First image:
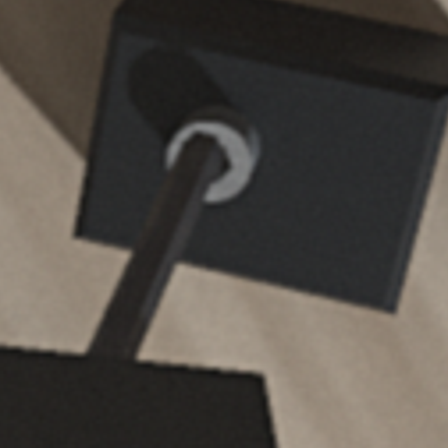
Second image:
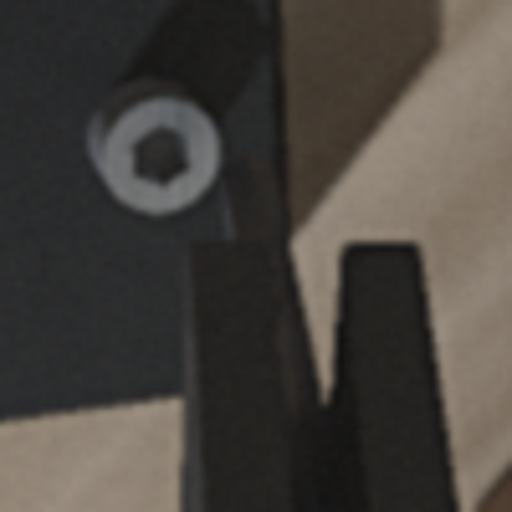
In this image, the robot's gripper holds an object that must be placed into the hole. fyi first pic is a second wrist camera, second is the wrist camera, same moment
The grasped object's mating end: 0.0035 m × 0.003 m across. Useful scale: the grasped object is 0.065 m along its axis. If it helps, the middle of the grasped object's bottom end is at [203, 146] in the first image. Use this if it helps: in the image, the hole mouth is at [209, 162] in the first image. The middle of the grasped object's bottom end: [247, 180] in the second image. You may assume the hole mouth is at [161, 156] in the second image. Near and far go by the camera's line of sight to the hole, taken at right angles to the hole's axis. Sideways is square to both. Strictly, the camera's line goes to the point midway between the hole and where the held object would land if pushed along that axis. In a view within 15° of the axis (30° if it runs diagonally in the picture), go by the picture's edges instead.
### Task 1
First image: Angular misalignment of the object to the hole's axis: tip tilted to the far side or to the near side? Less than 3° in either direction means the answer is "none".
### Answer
near side
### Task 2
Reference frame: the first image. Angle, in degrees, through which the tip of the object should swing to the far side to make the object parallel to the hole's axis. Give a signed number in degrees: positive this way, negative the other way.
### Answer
+11
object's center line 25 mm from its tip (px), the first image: [125, 322]
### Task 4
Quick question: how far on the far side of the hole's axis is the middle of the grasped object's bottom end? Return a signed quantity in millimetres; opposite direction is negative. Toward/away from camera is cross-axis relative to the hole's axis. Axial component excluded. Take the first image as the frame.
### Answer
-3
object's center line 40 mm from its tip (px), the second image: [300, 456]
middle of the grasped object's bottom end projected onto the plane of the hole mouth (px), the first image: [216, 121]
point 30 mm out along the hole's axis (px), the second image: [295, 337]
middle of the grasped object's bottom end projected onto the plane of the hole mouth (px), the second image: [221, 147]
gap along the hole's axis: 6 mm
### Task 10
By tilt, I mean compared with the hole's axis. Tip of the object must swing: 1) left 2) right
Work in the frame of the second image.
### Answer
1
